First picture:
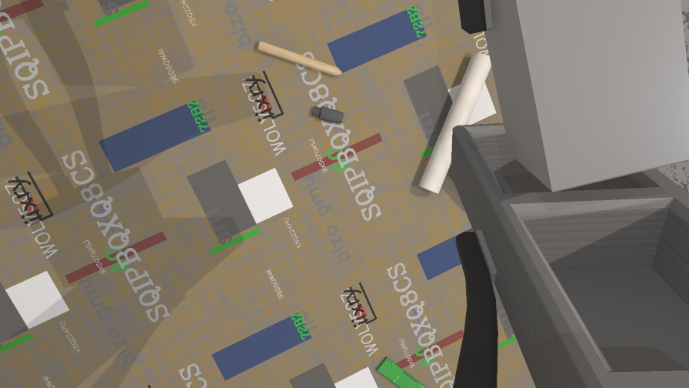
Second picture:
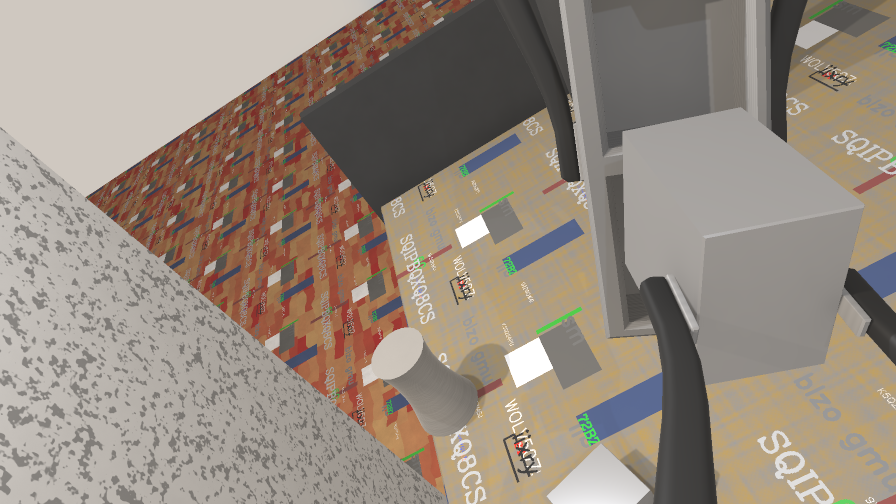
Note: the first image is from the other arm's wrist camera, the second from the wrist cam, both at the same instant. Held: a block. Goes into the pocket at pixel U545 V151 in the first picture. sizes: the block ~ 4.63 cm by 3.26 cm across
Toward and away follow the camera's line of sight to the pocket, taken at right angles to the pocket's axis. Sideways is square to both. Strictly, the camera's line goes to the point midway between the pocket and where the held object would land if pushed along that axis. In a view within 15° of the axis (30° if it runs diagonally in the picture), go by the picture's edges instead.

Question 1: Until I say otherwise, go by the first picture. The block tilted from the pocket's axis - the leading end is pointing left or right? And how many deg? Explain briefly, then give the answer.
Leading end at (585, 156)
30 mm back along its center line: (568, 52)
If it were straight, that would be at (606, 49)
The difference has a component of 37.3 px left
At about 4.21 px/mm, that's 37.3 / 4.21 = 8.9 mm
Its tail end leans asin(8.9 / 30) = 17° that way, so its leading end points right
Answer: 17° right
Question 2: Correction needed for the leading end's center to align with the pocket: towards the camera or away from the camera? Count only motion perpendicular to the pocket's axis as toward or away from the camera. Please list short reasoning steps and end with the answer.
The first picture: leading end at (585, 156), pocket at (545, 151)
The second picture: leading end at (677, 190), pocket at (685, 250)
Let g be the gap along the axis, d the offset away from the first picture's camera, and s the offset to the right in the first picture
s ≈ 11.5 mm
In the first picture it looks -0.3 mm out along the axis: 0.93 g + 0.37 d - 0.01 s = -0.3
In the second picture it looks 3.3 mm across the axis (right is positive): -0.59 d - 0.81 s = 3.3
Solving: g = 8.3 mm, d = -21.4 mm
Answer: Away
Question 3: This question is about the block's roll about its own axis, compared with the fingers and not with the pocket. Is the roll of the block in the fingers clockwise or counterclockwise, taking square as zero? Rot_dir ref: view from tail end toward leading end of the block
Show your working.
Across its leading end, its midline runs from (529, 170) to (645, 142)
Square in the fingers, that would run from (528, 169) to (647, 143)
So it's rolled about 6° counterclockwise
Answer: Counterclockwise
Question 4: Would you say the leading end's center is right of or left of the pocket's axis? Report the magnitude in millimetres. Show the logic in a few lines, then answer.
Leading end at (585, 156), pocket at (545, 151)
Gap along the axis ≈ 8.4 mm
Pushed straight in, it lands at (580, 182)
Its miss has a component of 39.6 px right
Scale that way ≈ 3.44 px/mm
Offset = 39.6 / 3.44 = 11.5 mm
Answer: 11.5 mm right
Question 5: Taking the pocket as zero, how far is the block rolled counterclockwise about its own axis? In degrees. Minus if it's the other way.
-3
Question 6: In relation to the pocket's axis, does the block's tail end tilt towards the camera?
No
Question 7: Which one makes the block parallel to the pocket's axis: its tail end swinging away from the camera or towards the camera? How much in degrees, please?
6° towards
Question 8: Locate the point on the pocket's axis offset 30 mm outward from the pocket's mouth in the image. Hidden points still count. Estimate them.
(558, 63)
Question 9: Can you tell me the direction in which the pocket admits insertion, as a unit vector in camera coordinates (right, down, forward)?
[0.07, 0.88, 0.46]
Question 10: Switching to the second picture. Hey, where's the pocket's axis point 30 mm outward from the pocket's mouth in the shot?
(700, 296)
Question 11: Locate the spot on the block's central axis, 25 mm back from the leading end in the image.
(714, 236)
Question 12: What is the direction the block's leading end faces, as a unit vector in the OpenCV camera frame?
[-0.07, -0.57, 0.82]
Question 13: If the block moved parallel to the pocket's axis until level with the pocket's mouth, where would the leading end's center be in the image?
(674, 181)
